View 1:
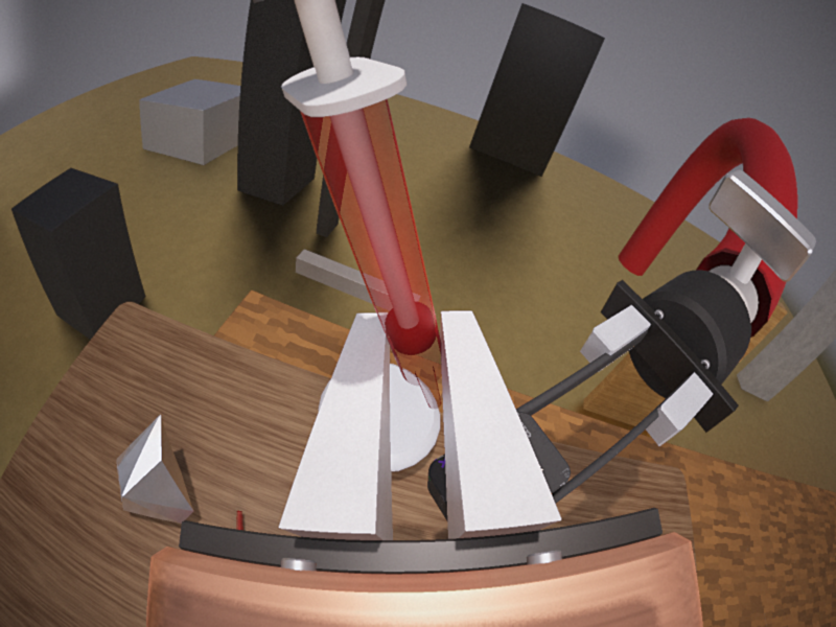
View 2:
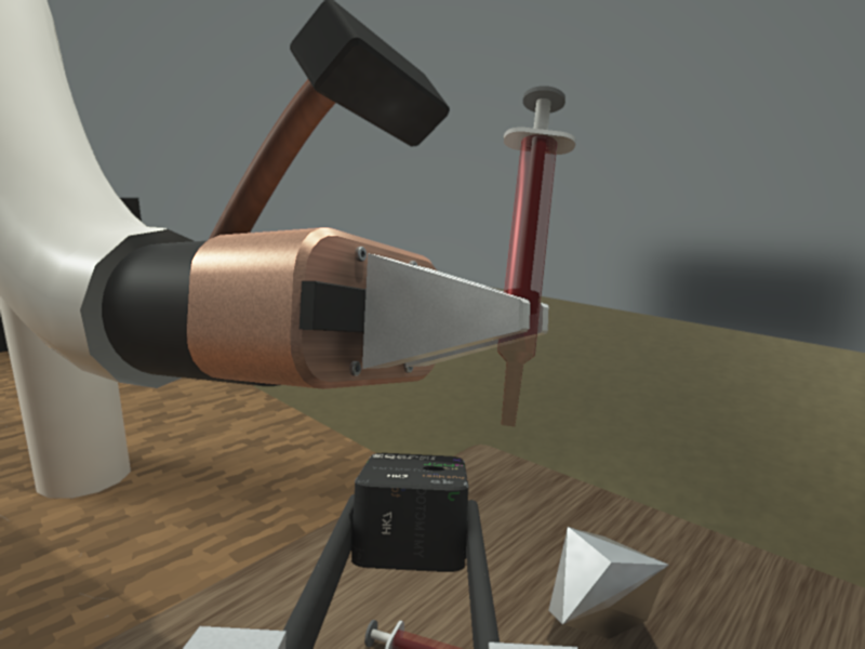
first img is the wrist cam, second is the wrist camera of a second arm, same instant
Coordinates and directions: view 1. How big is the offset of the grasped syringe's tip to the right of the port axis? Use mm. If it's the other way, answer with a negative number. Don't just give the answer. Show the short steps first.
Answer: Tip at [434, 403], port at [491, 459]
Gap along the axis ≈ 12.2 mm
Pushed straight in, it lands at [433, 418]
Its miss has a component of 66.8 px to the left
Scale that way ≈ 3.03 px/mm
Offset = 66.8 / 3.03 = 22.0 mm
Final answer: -22.0
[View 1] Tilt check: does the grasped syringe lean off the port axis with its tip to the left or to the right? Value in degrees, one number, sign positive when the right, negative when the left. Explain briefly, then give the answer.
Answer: Tip at [434, 403]
50 mm back along its center line: [401, 297]
If it were straight, that would be at [441, 296]
The difference has a component of 38.1 px to the left
At about 4.85 px/mm, that's 38.1 / 4.85 = 7.9 mm
Its rear end leans asin(7.9 / 50) = 9° that way, so its tip points to the right
Final answer: 9
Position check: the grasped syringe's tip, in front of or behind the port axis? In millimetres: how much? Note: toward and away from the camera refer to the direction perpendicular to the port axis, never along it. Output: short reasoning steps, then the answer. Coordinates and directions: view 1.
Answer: View 1: tip at [434, 403], port at [491, 459]
View 2: tip at [508, 425], port at [433, 468]
Let g be the gap along the axis, d the offset away from view 1's camera, and s the offset to the right in view 1
s ≈ -22.0 mm
In view 1 it looks 6.9 mm out along the axis: 0.33 g + 0.91 d + 0.24 s = 6.9
In view 2 it looks 13.8 mm out along the axis: 0.98 g - 0.16 d - 0.15 s = 13.8
Solving: g = 12.2 mm, d = 9.0 mm
Final answer: 9.0 mm behind
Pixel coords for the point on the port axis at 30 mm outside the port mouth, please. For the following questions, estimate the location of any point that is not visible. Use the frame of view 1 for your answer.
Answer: [509, 425]
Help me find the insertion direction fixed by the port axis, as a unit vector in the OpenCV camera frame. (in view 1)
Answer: [-0.01, 0.61, 0.79]
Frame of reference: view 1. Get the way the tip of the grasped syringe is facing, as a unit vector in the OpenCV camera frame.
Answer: [0.15, 0.61, 0.78]
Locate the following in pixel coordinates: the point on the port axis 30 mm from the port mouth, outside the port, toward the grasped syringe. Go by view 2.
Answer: [438, 366]
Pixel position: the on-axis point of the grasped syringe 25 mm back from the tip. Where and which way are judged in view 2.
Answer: [516, 346]
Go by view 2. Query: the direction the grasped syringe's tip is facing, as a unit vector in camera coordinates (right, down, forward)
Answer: [-0.13, 0.98, -0.16]
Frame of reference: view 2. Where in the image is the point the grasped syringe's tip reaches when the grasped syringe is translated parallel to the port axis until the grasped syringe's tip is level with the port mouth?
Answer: [506, 465]
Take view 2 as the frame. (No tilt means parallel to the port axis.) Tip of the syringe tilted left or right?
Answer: Left
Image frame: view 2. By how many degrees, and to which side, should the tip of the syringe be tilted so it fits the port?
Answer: 5° to the right
